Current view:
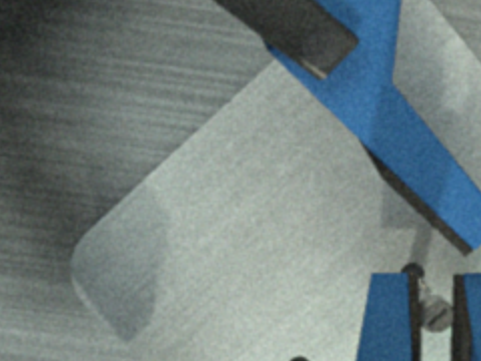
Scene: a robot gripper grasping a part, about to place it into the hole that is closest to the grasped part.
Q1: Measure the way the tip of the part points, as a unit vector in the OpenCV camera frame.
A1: [-0.17, -0.30, 0.94]

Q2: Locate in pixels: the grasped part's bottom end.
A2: [413, 280]

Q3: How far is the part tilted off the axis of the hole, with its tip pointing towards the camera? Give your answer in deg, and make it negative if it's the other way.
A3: 2

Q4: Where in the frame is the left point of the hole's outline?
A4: [399, 275]

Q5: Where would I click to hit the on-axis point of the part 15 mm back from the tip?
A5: [431, 308]

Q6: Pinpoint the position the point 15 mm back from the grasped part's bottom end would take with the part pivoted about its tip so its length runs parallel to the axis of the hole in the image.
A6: [415, 307]

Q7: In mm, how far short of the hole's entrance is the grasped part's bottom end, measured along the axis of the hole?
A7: 0.4 mm

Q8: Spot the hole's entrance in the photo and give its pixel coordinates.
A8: [412, 274]

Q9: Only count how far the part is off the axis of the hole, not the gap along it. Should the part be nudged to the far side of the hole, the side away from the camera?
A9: No

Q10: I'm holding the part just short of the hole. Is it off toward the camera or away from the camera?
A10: It's off away from the camera.

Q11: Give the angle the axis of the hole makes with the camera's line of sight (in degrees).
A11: 17°

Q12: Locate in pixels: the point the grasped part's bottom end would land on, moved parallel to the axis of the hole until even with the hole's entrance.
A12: [413, 279]

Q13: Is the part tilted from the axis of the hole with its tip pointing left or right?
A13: left

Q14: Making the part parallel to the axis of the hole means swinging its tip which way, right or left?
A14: right
